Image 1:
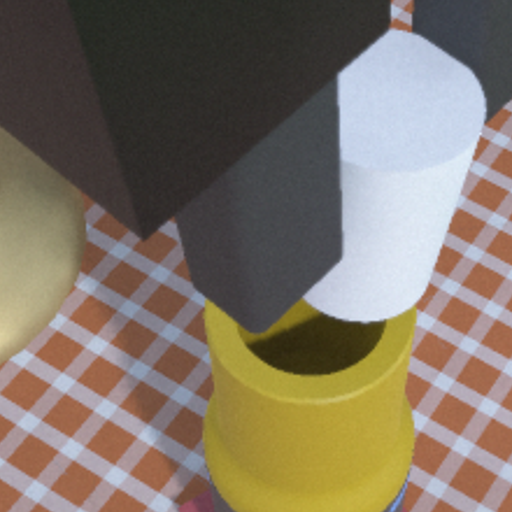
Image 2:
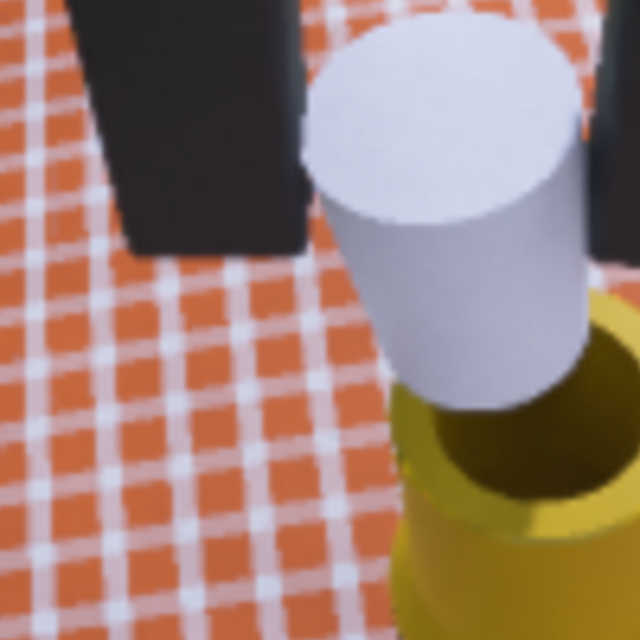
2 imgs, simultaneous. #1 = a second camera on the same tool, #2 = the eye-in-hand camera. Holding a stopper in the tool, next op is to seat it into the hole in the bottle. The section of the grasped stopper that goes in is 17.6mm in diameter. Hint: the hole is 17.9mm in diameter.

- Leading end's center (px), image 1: (358, 262)
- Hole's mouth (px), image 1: (311, 309)
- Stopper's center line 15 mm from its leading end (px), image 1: (374, 166)
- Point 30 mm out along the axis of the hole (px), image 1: (313, 130)
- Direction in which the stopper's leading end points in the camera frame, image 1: [-0.13, 0.51, 0.85]
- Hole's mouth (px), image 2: (542, 404)
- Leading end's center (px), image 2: (483, 320)
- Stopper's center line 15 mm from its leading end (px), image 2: (457, 198)
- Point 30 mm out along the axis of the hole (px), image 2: (540, 164)
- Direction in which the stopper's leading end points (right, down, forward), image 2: [0.14, 0.43, 0.89]
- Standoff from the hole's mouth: 7.7 mm
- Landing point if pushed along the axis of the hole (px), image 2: (486, 373)
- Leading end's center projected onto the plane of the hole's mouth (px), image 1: (355, 300)
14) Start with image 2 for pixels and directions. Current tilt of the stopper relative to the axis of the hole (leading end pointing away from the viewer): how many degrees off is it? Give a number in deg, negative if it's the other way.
-1
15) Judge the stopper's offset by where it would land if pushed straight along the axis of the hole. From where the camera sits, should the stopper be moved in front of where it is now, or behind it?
in front
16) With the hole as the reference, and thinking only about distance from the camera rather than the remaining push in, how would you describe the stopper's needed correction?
Closer to the camera
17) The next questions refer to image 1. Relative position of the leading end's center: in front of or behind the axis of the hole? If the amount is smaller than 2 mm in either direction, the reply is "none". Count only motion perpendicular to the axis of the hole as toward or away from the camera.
none
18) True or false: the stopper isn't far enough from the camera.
False
